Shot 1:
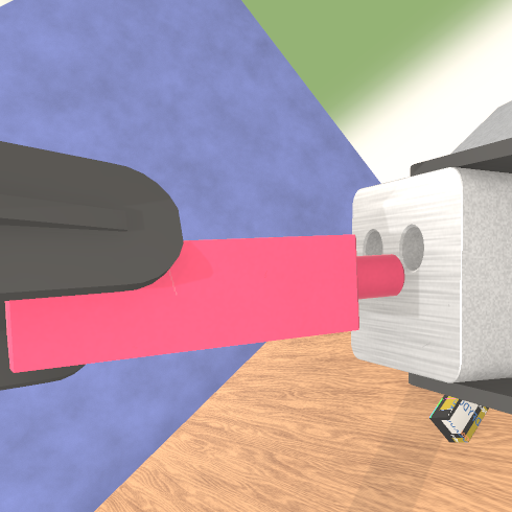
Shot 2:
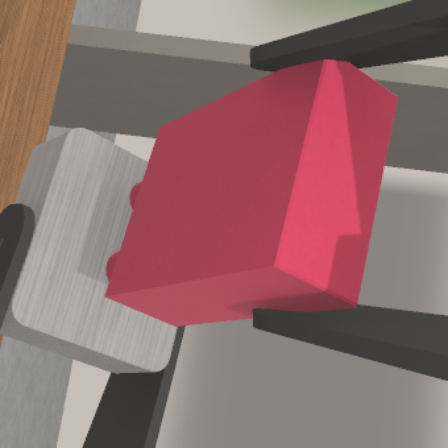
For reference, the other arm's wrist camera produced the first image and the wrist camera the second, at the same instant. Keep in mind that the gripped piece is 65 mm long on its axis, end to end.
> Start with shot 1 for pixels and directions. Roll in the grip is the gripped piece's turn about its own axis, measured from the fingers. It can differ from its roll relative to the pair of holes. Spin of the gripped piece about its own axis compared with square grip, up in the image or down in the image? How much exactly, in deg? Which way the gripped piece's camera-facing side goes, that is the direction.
26° down
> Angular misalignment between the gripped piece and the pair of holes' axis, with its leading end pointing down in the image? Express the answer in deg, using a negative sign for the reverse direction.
-4
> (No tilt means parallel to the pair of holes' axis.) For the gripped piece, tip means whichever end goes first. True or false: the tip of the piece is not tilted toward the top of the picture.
False
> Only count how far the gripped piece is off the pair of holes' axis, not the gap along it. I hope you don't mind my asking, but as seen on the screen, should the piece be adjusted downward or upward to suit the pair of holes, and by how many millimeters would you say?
Upward, 5.0 mm
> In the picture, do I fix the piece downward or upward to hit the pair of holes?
Fix it upward in the picture.
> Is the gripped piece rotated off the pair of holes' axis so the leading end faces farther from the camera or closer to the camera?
farther
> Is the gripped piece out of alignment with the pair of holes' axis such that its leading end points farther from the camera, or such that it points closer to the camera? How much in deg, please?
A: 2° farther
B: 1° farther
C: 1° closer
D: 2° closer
A
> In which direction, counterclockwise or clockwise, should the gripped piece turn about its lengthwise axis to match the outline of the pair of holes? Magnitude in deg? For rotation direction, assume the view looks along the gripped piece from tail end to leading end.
2° counterclockwise
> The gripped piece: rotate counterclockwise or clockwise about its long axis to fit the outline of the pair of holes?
counterclockwise
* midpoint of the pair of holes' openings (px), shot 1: [390, 249]
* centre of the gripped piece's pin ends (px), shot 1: [374, 273]
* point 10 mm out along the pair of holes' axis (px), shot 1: [347, 248]
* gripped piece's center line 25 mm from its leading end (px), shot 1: [257, 282]
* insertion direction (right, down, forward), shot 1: [0.87, 0.02, 0.50]
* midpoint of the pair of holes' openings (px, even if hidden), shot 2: [142, 244]
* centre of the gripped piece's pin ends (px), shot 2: [133, 234]
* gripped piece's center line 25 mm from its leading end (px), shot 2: [197, 215]
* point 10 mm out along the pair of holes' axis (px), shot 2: [168, 238]
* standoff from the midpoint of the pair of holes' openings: 4.0 mm
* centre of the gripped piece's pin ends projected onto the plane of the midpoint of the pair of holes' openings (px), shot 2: [123, 237]
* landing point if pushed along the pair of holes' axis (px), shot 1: [391, 273]
